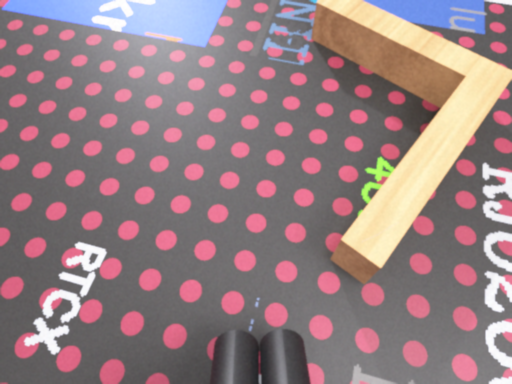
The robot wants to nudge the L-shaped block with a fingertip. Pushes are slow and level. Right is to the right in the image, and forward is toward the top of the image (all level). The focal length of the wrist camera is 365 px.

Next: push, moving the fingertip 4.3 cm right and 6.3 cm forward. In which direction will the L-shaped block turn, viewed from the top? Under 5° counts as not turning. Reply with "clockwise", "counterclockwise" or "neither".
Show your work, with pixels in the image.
The push goes from (259, 347) to (371, 166).
In the image, it goes mostly up.
The center of mass is at (409, 108).
The push's line passes through the center of mass.
Pushing up, through the center of mass, slides it with almost no turn.
Answer: neither

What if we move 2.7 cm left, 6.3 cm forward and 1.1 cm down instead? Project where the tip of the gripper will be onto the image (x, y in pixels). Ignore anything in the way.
(193, 182)
